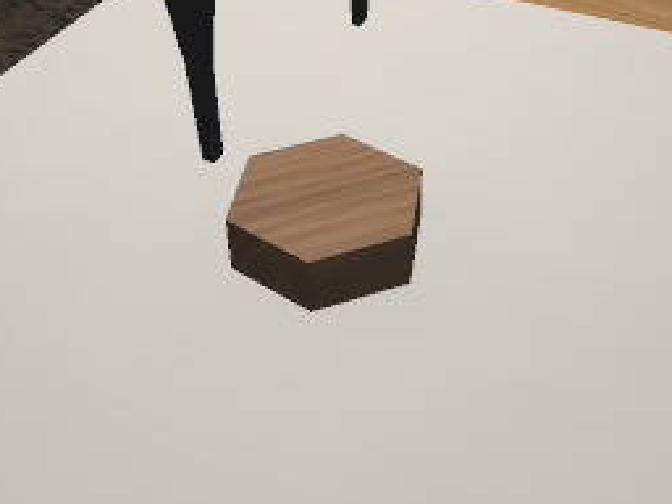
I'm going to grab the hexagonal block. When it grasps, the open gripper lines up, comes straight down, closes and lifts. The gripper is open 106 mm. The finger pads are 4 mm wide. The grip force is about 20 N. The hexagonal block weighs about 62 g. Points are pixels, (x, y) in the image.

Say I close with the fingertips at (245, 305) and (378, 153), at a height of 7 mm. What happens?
It's held firmly, and lifts cleanly.
